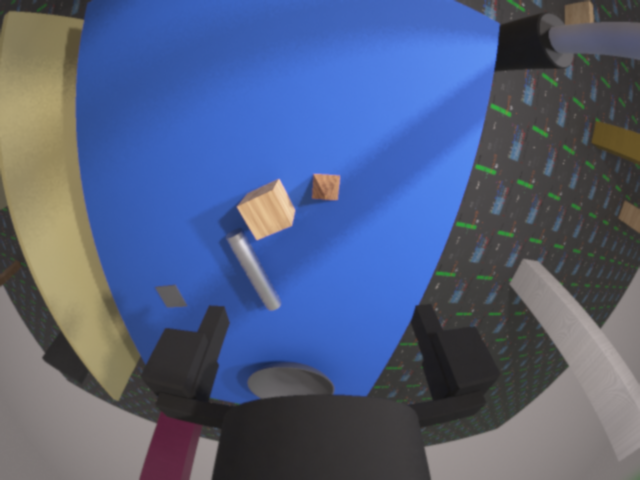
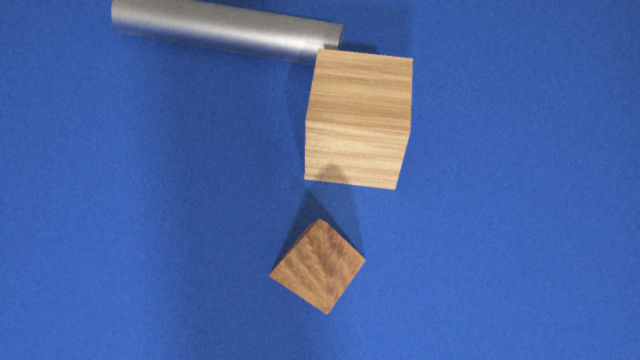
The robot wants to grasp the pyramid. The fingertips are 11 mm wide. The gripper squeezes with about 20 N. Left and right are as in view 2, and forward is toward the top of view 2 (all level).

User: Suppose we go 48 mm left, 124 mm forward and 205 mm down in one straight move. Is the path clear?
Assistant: Yes
